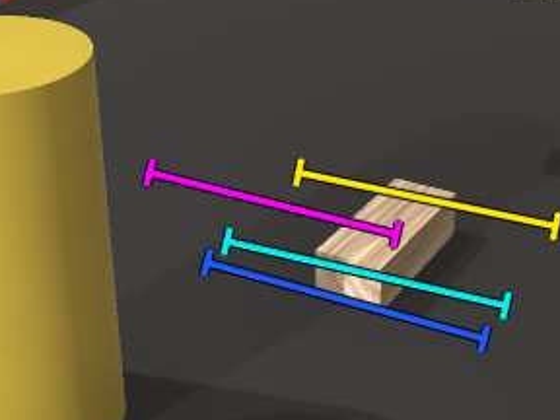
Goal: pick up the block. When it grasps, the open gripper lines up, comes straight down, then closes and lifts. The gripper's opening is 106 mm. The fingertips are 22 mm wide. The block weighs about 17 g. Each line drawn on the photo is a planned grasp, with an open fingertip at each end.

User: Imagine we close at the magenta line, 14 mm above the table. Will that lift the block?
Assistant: No
